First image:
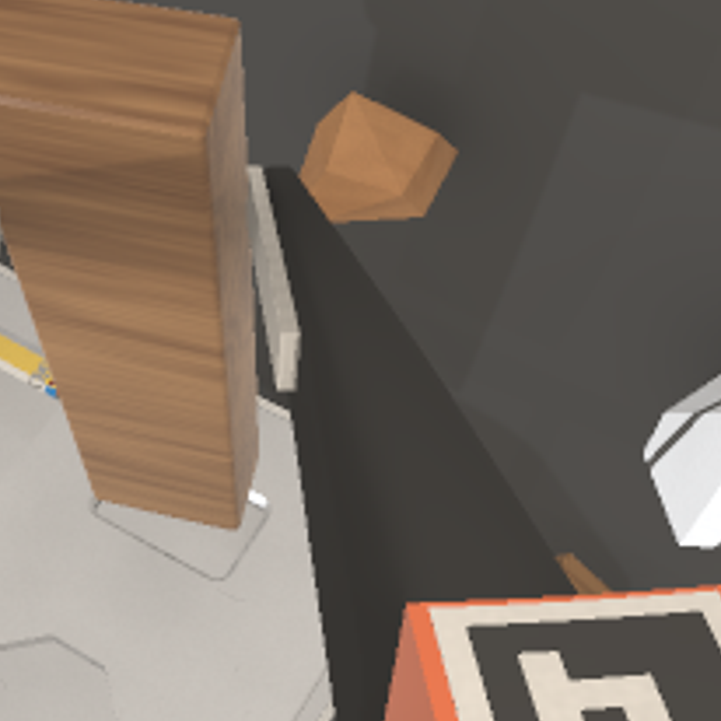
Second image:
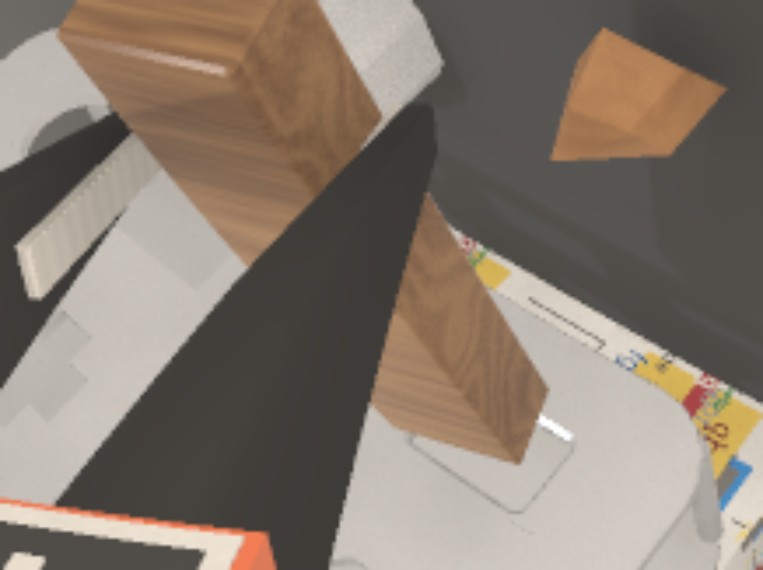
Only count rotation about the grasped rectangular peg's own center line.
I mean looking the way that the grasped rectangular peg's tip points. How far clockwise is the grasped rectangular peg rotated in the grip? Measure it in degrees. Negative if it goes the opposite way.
+15

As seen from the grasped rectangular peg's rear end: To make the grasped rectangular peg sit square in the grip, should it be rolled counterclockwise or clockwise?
Counterclockwise

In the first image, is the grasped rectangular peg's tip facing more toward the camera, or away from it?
Away

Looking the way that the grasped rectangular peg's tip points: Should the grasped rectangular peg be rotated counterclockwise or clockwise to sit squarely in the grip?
Counterclockwise
